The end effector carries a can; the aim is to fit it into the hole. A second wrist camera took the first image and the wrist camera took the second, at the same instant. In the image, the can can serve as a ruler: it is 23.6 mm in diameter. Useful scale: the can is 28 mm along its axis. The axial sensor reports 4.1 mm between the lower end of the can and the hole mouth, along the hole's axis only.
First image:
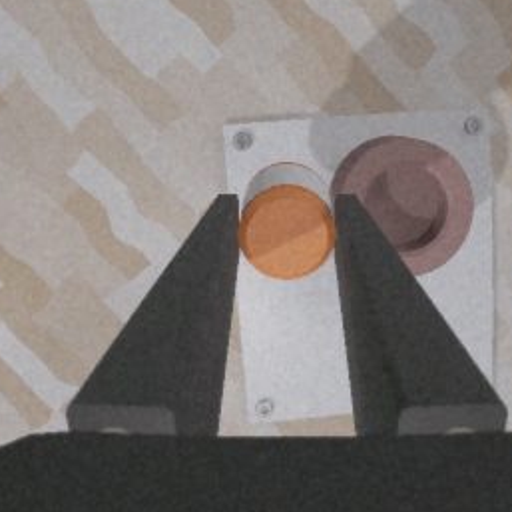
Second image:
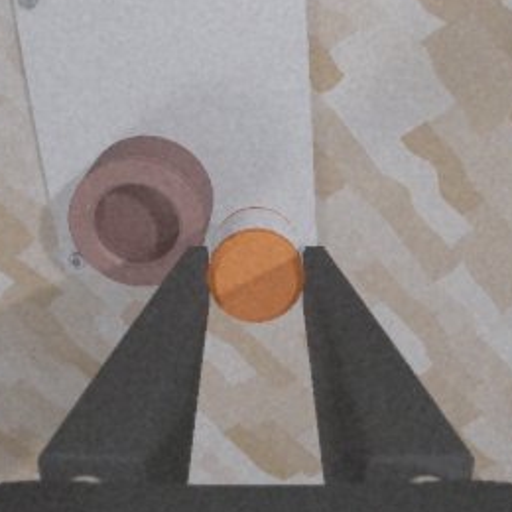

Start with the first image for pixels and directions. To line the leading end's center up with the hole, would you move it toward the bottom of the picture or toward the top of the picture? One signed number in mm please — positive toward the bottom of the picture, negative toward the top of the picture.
3
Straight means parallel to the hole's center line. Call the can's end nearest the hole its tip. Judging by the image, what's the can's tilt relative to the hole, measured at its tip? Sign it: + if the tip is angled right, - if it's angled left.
4°
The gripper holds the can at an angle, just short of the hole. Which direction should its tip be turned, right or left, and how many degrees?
Left, 4 degrees
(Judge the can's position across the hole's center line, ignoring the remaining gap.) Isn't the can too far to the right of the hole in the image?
No
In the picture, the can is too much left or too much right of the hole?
Too much left
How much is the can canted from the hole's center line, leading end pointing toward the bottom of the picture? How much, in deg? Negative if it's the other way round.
-11
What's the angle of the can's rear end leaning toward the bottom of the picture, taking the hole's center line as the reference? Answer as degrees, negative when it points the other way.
11
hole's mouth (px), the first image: x=407, y=209
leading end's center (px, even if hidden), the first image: x=286, y=201
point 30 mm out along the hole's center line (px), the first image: x=434, y=226
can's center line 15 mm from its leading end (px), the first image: x=286, y=219
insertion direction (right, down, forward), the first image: [-0.07, -0.16, 0.99]
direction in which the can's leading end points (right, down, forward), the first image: [0.00, -0.34, 0.94]
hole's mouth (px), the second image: x=135, y=227
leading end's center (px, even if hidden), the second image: x=255, y=246
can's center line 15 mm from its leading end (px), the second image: x=255, y=263
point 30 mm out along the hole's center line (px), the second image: x=110, y=281
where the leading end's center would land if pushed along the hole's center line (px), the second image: x=256, y=239
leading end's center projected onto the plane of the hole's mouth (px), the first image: x=285, y=199
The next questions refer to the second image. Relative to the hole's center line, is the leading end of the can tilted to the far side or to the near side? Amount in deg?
far side, 11 degrees
